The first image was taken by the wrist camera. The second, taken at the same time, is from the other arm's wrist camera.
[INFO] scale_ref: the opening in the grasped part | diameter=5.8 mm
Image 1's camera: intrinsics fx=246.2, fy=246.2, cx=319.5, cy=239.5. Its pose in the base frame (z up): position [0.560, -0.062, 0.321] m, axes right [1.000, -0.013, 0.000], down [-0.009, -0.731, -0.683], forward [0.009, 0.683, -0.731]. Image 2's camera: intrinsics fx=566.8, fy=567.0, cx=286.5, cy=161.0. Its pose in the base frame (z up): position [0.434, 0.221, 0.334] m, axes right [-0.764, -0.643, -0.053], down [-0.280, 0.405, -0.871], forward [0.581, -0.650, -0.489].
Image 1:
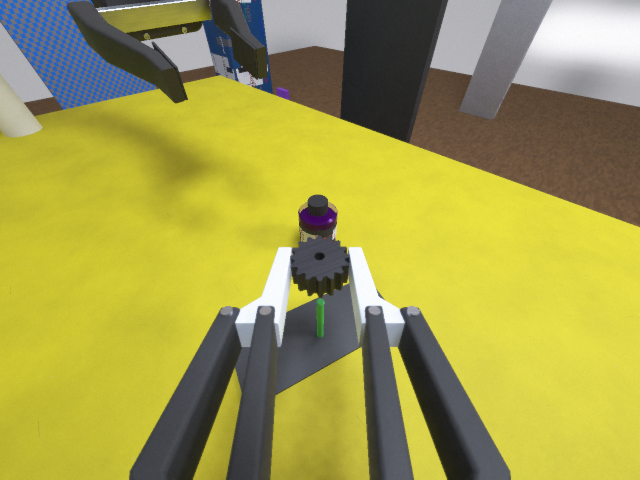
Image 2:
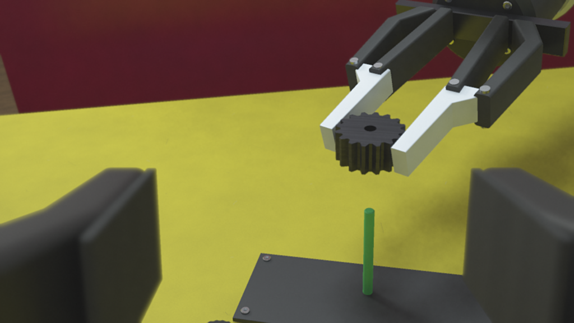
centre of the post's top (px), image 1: x=320, y=301
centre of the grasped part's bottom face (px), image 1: x=320, y=273
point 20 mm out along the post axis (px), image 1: x=320, y=285
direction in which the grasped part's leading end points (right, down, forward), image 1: [0.03, 0.72, 0.70]
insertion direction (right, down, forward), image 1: [0.00, 0.68, 0.73]
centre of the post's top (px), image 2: x=369, y=210
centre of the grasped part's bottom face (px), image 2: x=369, y=155
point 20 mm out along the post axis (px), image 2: x=370, y=175
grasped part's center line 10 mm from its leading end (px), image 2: x=370, y=137
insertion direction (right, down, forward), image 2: [0.05, 0.87, 0.49]
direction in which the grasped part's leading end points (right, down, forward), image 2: [0.06, 0.84, 0.53]
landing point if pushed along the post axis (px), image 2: x=368, y=210
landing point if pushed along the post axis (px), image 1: x=320, y=300

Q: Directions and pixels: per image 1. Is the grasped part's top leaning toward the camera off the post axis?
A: no

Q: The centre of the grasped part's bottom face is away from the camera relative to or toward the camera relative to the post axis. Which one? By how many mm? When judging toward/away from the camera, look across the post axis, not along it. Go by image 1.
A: 0.8 mm away
